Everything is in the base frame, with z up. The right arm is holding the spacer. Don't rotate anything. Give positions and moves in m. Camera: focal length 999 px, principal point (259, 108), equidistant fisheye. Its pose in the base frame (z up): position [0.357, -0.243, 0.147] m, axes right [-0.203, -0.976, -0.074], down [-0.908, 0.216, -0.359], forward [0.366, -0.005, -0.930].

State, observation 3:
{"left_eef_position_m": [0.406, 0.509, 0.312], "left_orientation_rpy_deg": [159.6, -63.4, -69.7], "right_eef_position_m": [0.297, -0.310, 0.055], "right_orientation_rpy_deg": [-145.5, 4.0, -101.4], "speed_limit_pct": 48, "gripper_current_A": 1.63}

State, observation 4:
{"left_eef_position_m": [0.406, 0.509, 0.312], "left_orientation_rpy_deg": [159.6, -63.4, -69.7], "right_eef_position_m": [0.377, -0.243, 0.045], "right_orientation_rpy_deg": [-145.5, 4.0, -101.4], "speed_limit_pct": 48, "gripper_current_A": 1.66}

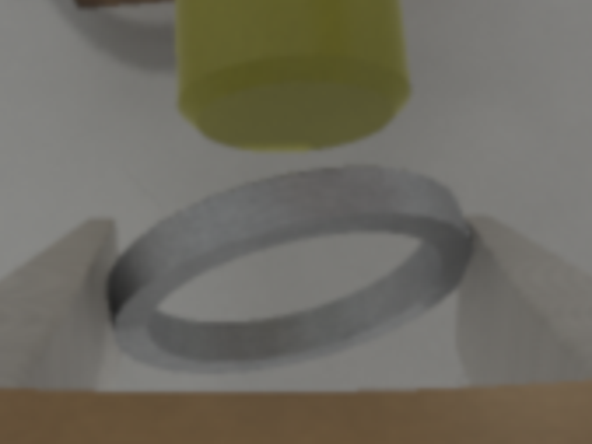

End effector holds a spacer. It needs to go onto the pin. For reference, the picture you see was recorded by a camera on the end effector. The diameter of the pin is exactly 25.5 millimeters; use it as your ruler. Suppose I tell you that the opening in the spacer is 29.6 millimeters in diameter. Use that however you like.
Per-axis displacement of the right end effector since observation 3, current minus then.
[0.080, 0.067, -0.010]
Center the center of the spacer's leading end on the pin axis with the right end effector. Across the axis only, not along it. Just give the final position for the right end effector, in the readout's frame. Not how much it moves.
[0.377, -0.245, 0.042]
